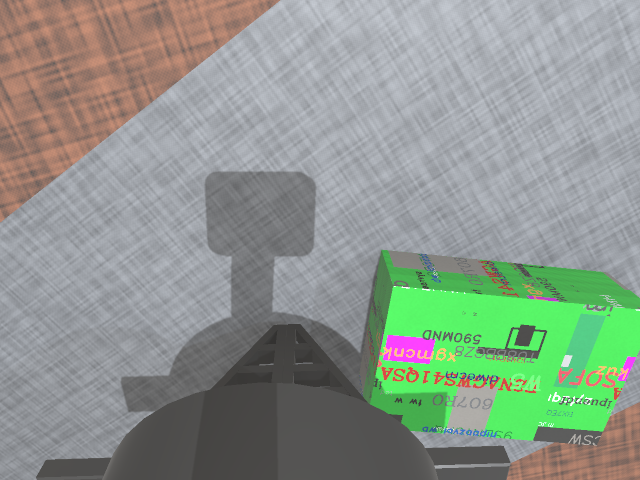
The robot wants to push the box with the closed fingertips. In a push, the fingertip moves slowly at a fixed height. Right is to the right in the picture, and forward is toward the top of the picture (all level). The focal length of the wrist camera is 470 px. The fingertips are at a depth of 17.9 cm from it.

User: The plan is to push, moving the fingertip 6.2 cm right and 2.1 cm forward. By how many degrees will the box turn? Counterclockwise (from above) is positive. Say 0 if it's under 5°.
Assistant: -29

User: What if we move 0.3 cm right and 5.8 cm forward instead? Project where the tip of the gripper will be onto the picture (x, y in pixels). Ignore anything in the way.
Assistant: [292, 182]

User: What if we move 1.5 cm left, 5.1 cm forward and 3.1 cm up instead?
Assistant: [223, 235]
